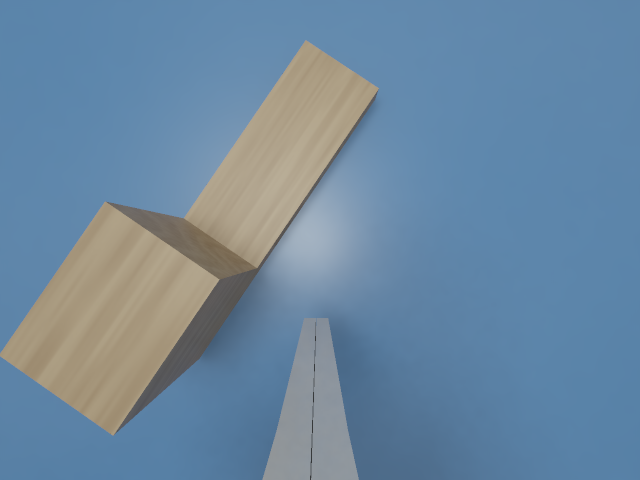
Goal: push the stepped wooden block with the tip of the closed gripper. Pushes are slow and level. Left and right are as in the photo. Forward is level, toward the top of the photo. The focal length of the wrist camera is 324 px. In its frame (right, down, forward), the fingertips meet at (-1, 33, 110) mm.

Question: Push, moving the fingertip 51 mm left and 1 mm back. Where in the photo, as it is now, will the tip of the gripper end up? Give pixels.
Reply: (168, 338)

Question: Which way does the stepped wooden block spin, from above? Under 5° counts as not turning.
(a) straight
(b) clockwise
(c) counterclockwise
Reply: b
